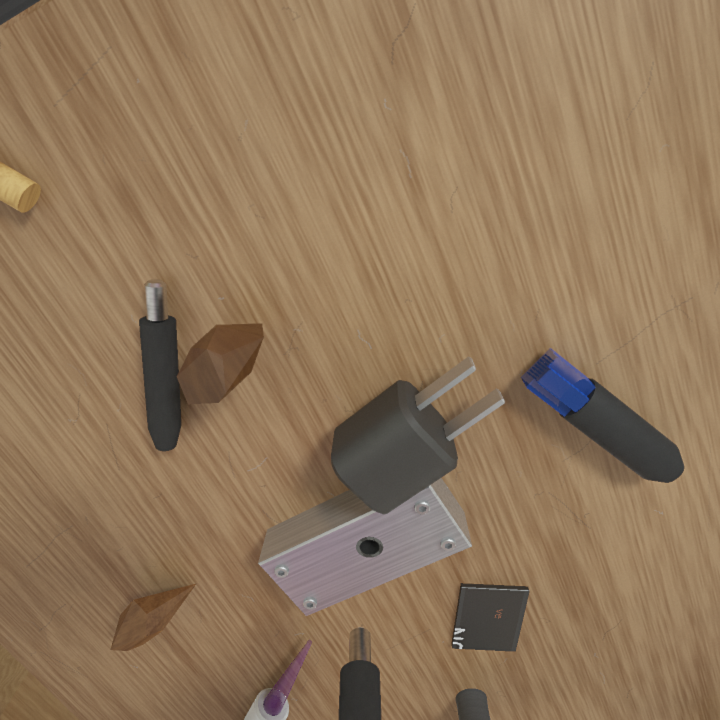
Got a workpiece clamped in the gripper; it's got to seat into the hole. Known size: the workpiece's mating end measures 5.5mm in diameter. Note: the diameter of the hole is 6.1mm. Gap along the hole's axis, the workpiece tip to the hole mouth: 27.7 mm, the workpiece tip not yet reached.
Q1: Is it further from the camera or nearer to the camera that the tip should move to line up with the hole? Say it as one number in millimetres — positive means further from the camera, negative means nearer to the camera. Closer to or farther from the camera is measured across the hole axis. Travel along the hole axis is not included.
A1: -1.9
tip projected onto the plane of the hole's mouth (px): (362, 551)
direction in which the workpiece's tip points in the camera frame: [0.00, -0.41, 0.91]
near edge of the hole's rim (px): (369, 539)
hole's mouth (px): (369, 547)

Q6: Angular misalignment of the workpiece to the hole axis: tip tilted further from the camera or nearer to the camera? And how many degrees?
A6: 0°
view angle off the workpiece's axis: 52°
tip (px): (359, 632)

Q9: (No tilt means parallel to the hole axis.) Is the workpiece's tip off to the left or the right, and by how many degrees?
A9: The left, 2°
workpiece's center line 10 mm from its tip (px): (359, 669)
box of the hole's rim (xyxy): [359, 539, 379, 554]
